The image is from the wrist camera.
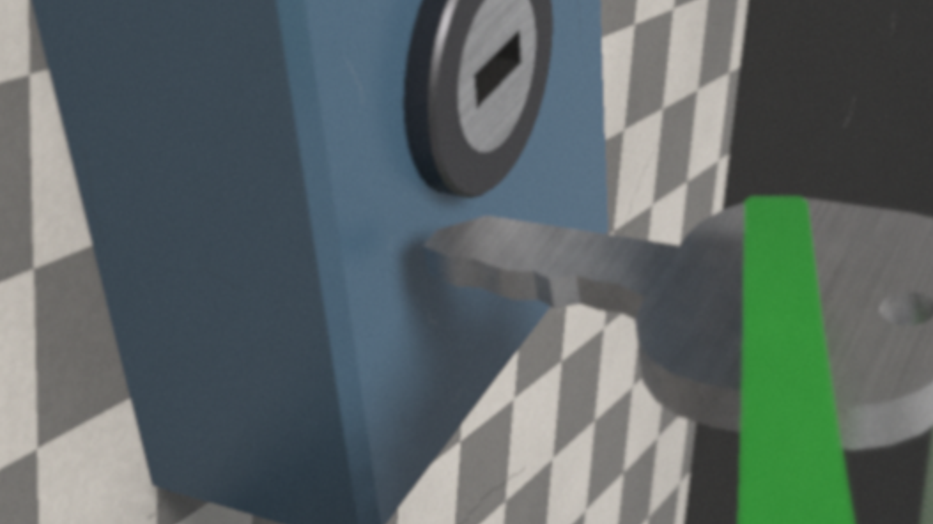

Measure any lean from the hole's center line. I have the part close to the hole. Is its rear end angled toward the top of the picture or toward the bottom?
Top
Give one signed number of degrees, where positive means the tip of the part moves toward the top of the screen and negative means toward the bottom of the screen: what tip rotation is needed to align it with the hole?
4
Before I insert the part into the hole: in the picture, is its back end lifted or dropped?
Lifted
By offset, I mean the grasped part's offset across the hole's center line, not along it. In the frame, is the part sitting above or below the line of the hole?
Below
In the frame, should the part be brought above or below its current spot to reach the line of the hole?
Above
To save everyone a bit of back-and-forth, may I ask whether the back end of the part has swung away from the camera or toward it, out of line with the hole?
Toward
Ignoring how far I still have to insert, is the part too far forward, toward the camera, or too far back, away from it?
It's too far forward.
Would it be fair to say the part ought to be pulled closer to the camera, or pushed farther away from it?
pushed
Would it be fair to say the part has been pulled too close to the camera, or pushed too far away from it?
pulled
